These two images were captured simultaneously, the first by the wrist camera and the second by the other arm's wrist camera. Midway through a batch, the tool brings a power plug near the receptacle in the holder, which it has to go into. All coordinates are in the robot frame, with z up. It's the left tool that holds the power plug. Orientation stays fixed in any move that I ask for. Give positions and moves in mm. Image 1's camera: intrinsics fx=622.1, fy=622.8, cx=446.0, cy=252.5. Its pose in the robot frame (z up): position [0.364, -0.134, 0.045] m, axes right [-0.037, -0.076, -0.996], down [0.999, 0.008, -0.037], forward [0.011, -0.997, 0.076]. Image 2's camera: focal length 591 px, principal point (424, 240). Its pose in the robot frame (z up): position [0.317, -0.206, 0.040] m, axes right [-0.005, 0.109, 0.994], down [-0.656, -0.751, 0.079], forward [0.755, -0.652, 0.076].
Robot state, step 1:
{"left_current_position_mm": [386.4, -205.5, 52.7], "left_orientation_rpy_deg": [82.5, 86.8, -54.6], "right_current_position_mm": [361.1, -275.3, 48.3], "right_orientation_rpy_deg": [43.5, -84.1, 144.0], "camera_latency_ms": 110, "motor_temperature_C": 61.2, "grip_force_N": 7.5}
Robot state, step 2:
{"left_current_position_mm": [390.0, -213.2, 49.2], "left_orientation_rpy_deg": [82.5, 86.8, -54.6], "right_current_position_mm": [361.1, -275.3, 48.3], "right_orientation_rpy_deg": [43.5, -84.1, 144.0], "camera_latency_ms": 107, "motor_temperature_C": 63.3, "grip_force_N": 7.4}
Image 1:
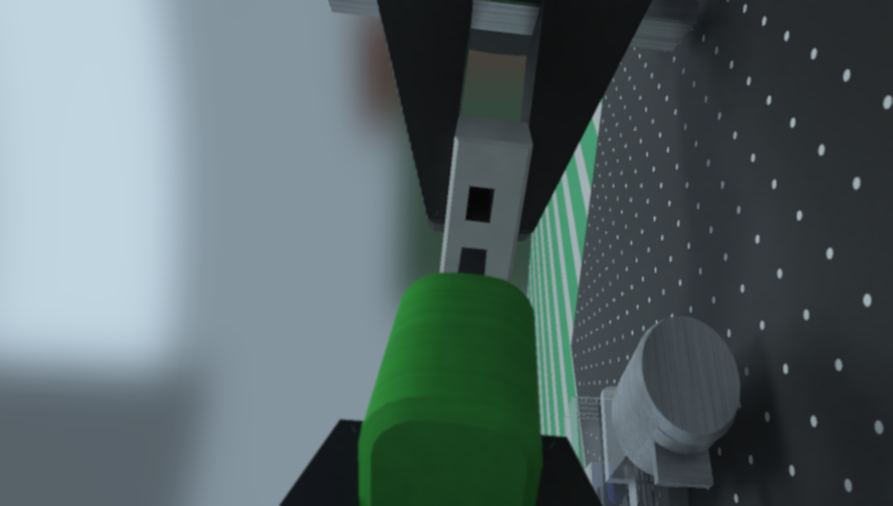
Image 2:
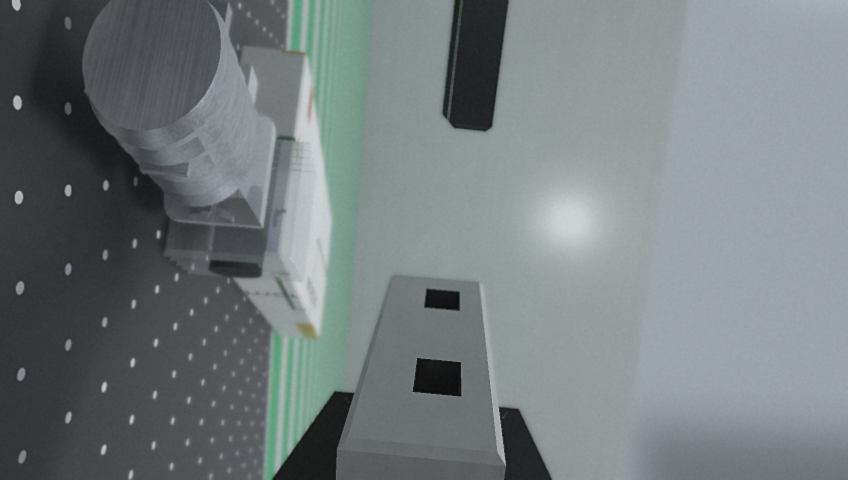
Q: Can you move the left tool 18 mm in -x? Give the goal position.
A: [372.0, -213.2, 49.2]

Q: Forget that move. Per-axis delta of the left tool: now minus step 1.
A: [3.6, -7.7, -3.5]
